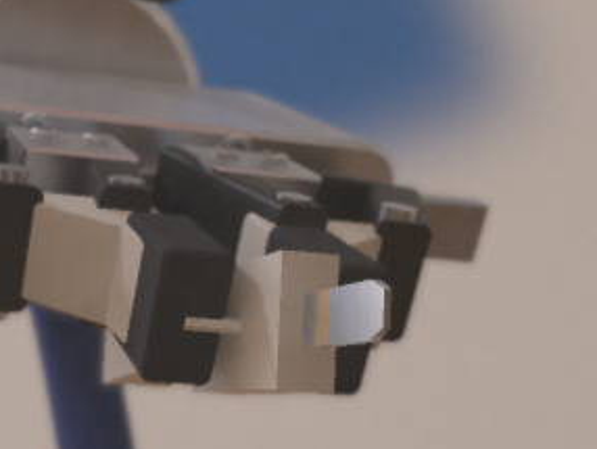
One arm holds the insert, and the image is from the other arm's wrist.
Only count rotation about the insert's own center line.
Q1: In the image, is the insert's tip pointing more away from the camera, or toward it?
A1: toward
